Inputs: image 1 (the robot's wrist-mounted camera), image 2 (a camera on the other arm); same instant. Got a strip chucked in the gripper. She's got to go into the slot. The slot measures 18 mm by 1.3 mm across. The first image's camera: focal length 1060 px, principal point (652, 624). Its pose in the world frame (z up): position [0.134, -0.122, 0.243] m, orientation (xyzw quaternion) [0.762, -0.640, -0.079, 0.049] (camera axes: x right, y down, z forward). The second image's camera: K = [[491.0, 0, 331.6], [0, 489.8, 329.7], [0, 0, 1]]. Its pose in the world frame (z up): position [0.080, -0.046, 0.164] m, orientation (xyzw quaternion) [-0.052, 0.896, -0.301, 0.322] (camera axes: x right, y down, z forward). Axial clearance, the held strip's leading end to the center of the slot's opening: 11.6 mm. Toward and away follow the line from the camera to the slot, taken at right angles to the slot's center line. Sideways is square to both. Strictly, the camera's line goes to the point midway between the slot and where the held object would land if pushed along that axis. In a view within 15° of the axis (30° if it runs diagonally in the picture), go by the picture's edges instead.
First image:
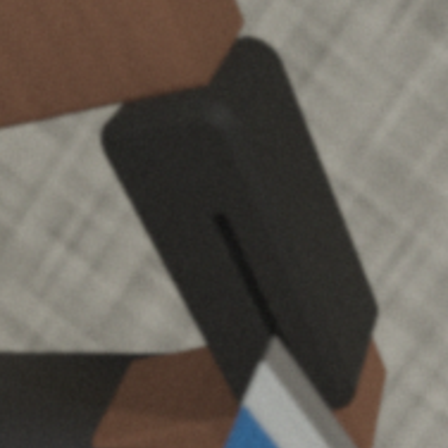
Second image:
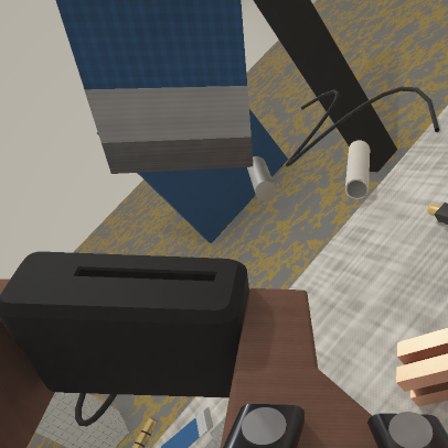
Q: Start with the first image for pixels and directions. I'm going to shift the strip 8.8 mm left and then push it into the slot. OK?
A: Not yet. Roll the strip 11° clockwise, as seen from its rear end. Then make that move, and slide it straight in.
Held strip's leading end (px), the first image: (330, 415)
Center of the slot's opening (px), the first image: (261, 307)
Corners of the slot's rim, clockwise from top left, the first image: (210, 217), (224, 214), (306, 387), (293, 389)
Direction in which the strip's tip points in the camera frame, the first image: [-0.02, -0.72, 0.69]
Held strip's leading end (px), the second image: (183, 169)
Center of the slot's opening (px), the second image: (146, 273)
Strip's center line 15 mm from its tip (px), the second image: (158, 36)
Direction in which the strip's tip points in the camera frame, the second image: [-0.05, 0.65, 0.76]
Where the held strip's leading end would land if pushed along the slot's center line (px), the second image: (198, 243)
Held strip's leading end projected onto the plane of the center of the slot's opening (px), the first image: (352, 347)
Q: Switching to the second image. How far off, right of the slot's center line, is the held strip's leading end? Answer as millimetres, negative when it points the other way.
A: 7.7
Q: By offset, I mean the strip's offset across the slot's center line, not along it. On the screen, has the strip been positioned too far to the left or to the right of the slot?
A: It has been positioned too far to the right.
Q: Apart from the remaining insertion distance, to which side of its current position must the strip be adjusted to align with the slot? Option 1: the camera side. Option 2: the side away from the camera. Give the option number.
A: 1
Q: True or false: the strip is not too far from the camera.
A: False
